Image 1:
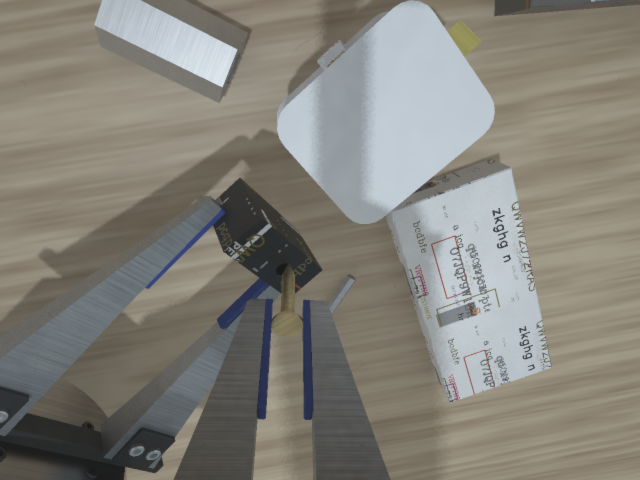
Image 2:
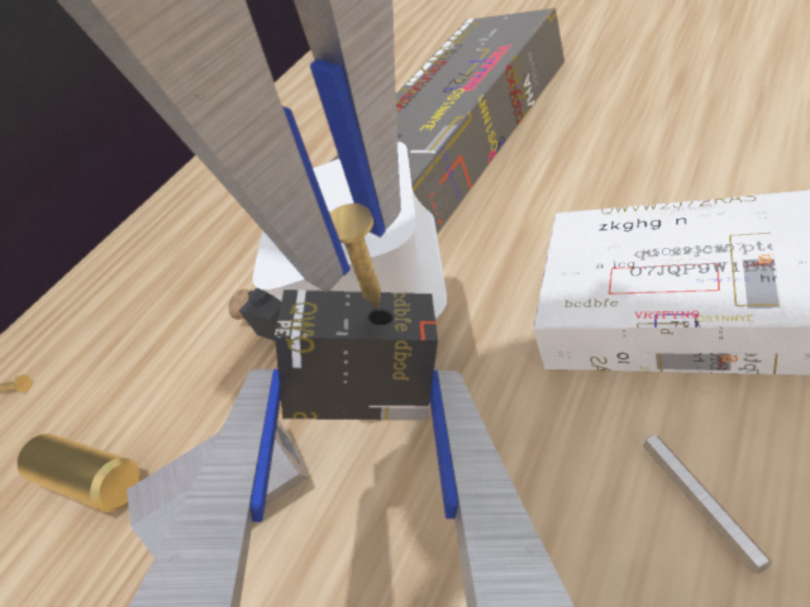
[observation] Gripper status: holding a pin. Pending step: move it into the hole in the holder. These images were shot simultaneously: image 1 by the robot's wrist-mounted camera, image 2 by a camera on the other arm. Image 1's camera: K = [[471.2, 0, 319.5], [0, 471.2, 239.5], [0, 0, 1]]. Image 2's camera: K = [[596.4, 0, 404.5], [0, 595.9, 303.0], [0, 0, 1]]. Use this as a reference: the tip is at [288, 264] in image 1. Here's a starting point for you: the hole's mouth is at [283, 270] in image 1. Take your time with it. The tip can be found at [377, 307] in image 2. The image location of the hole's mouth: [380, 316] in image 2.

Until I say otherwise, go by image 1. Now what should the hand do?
Tilt the pin's rear end 18.0° to the right and 8.9° away from the viewer, pivoting on its tip. Move the pin 2.3 mm to the left and 1.5 mm away from the viewer. Then slide it straight in.
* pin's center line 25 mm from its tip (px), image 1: [287, 319]
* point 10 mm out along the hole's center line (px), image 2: [382, 278]
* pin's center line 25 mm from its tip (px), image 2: [350, 228]
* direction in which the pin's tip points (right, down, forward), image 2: [0.16, 0.57, 0.80]
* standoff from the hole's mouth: 0.3 mm
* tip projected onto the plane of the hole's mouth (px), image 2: [377, 308]
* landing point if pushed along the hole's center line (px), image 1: [288, 263]
